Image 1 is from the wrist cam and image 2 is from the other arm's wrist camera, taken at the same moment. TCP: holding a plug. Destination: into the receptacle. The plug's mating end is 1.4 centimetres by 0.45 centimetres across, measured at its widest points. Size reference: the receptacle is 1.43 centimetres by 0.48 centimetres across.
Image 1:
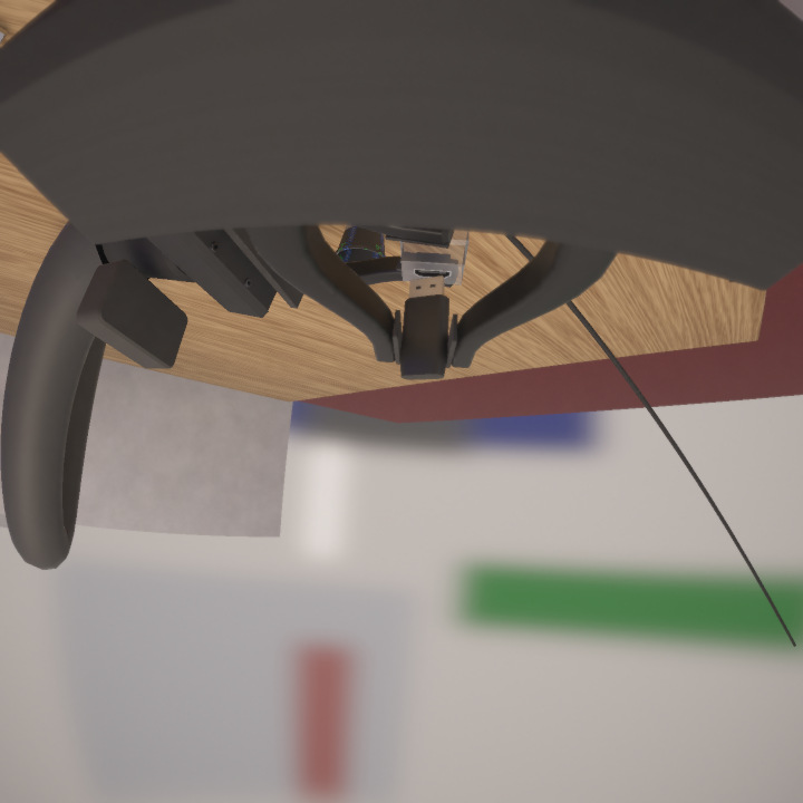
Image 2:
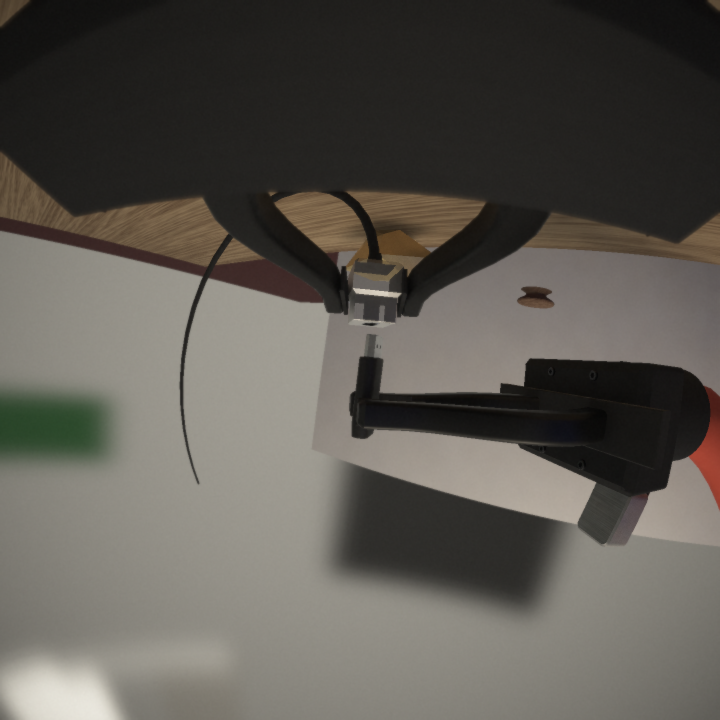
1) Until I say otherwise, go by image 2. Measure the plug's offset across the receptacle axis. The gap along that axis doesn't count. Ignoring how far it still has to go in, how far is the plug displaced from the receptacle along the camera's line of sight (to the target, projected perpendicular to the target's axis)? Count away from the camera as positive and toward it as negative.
-1.2 mm
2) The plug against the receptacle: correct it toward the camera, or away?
away
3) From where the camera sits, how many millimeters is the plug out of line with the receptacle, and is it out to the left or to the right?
2.4 mm, to the right
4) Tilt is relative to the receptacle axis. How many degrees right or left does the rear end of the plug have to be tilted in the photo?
2° right.
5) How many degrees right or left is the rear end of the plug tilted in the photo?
2° left.
